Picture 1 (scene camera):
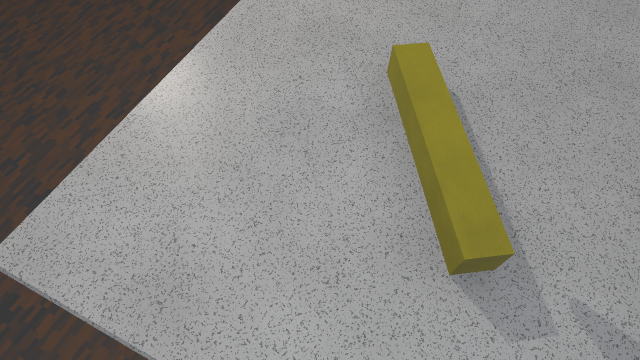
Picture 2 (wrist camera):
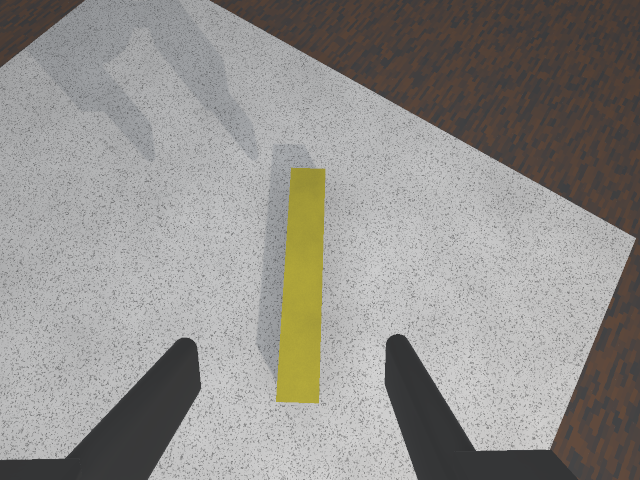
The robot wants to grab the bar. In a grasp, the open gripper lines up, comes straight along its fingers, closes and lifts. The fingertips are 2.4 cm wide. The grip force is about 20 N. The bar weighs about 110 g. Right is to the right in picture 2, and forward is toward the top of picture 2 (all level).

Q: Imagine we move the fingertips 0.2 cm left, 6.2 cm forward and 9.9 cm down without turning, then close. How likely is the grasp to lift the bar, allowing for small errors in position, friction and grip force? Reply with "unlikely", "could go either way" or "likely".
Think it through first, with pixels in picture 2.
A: Open fingertips: (260, 256) and (348, 255)
Their height above the table: 1.6 cm
Way in: clear.
The fingers overlap it by 1.7 cm from their tips.
Width at the pads: 2.8 cm
Once gripped, the pads press on it head-on.
Weight: about 110 g
Center of mass: (304, 274)
The pads can hold that.
Answer: likely
